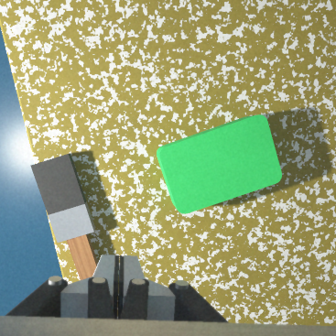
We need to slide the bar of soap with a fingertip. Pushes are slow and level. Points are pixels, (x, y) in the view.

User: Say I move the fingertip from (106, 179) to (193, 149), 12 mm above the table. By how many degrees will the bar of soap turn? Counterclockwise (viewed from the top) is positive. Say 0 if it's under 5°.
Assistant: -23
